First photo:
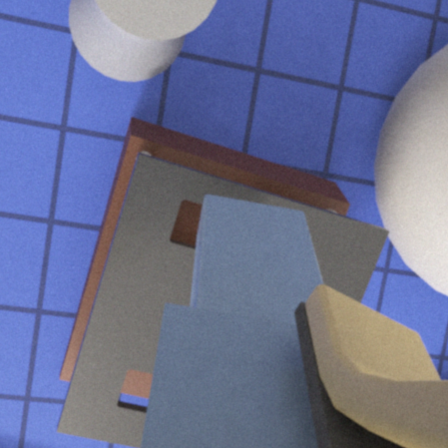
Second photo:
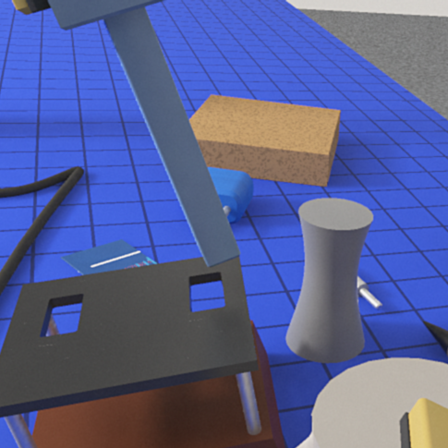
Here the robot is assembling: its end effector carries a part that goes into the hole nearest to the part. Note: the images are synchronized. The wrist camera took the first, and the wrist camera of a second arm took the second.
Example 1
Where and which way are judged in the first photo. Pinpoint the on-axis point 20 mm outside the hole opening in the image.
(232, 252)
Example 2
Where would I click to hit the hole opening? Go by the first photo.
(219, 233)
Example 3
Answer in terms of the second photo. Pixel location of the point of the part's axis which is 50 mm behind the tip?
(164, 117)
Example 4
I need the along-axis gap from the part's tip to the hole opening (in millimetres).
17.4 mm
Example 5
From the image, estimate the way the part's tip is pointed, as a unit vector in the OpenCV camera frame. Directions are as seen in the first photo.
[0.00, -0.44, 0.90]
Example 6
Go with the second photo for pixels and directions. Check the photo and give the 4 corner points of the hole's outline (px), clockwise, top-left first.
(188, 276), (220, 271), (225, 306), (190, 312)
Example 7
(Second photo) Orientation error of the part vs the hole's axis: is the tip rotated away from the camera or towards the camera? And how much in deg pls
towards, 8 deg
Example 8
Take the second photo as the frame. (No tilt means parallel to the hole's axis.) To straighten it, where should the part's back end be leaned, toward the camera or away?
It should be leaned toward the camera.
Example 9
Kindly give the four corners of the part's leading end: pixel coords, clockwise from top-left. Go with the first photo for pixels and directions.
(207, 196), (300, 213), (291, 250), (200, 235)
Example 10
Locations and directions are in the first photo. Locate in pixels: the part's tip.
(250, 224)
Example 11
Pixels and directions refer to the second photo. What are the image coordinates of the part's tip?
(219, 251)
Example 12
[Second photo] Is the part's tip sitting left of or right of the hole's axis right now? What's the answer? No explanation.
right
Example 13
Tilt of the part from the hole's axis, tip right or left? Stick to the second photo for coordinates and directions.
right
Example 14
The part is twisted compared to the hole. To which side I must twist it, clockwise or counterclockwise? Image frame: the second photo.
Clockwise
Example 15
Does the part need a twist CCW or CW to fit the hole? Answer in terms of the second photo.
It needs a 9° twist CW.
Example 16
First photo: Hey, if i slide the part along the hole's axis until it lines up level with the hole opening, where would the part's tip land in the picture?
(237, 209)
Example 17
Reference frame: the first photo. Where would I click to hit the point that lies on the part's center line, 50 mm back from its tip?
(257, 318)
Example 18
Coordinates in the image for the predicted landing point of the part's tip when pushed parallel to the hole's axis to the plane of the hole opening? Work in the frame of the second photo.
(227, 291)
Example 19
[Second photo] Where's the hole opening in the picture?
(206, 291)
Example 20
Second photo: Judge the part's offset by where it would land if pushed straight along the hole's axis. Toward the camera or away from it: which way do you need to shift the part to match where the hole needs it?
Away
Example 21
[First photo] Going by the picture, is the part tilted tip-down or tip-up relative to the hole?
tip-up
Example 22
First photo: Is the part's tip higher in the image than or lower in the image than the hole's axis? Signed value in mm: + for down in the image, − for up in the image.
-6.7
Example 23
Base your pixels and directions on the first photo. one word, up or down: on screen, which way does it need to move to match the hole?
down
